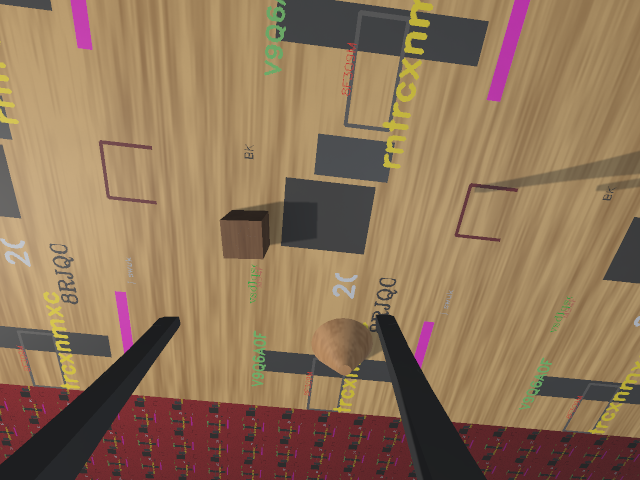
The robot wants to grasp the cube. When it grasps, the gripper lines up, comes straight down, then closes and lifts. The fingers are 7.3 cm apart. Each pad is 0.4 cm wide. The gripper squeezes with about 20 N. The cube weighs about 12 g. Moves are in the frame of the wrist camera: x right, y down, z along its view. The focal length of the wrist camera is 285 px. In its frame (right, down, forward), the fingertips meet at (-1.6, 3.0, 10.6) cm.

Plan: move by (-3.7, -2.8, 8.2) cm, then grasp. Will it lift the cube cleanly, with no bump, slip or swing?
No.
